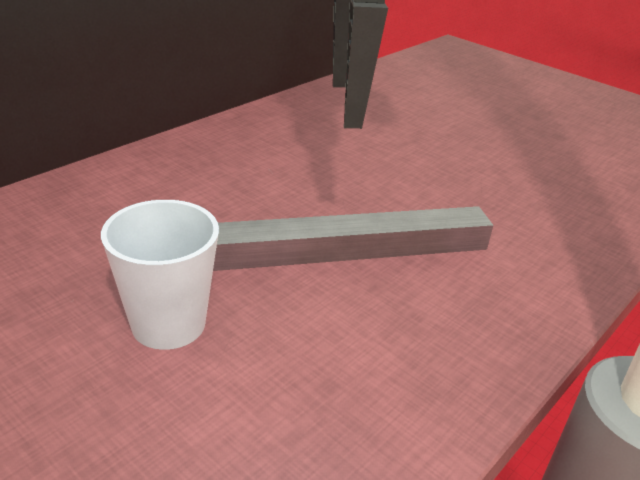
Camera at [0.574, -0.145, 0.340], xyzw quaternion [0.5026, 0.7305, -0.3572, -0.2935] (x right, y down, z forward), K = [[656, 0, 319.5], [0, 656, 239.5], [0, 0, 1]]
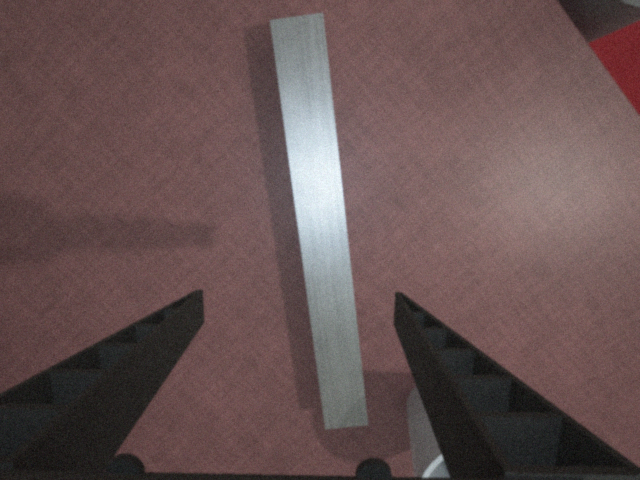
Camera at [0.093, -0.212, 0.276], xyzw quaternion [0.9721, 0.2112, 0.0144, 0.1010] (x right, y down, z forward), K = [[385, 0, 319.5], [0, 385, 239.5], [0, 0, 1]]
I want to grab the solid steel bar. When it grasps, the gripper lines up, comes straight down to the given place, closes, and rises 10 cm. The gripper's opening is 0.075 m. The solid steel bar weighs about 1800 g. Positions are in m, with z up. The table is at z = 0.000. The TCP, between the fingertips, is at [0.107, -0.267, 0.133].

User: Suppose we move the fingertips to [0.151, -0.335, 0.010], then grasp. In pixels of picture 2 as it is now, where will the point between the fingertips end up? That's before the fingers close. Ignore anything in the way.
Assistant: [327, 347]

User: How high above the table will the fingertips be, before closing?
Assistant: 0.010 m

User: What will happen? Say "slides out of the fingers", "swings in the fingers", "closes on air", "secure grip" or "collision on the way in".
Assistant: swings in the fingers
